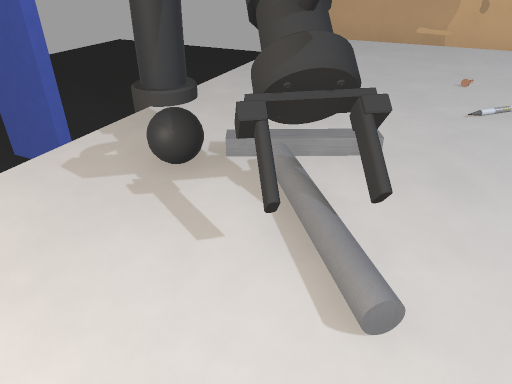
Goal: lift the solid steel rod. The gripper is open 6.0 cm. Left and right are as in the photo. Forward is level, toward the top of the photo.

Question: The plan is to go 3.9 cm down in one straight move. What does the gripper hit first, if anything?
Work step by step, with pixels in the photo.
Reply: Path of the gripper's tip: (328, 202) to (322, 253)
Height above the table: 3.9 cm to 0.0 cm
After 3.3 cm, a finger hits the table at (269, 253).
Answer: The table
